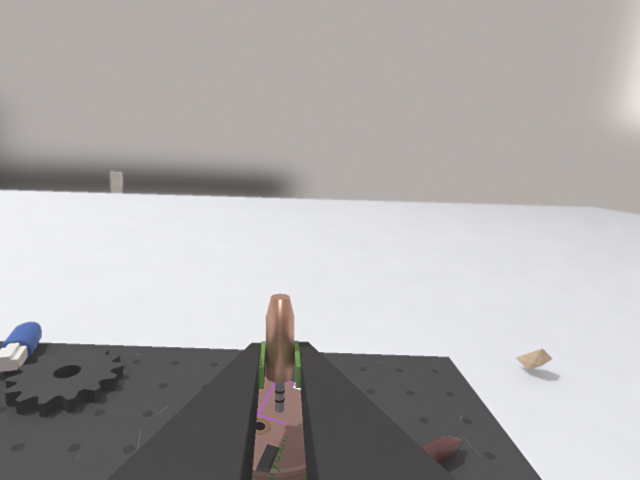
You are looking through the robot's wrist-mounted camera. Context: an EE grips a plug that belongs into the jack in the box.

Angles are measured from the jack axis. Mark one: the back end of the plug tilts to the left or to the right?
left

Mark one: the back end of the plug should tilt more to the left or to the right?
right

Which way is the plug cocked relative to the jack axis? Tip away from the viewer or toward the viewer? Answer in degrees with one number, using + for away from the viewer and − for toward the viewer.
-3

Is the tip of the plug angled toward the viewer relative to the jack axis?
yes

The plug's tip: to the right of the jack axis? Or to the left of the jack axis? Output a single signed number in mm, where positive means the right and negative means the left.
+6.3

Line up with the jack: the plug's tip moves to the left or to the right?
left

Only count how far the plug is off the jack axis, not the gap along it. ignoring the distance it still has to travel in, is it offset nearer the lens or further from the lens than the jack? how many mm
further from the lens, 1.7 mm
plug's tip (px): (279, 410)
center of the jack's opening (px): (259, 426)
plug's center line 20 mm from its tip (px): (279, 359)
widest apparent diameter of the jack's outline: 12 px
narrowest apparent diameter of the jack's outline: 8 px
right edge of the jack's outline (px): (265, 427)
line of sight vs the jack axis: 50°
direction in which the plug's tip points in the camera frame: [-0.02, 0.98, 0.19]
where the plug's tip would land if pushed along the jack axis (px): (277, 425)
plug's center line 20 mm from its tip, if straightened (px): (287, 361)
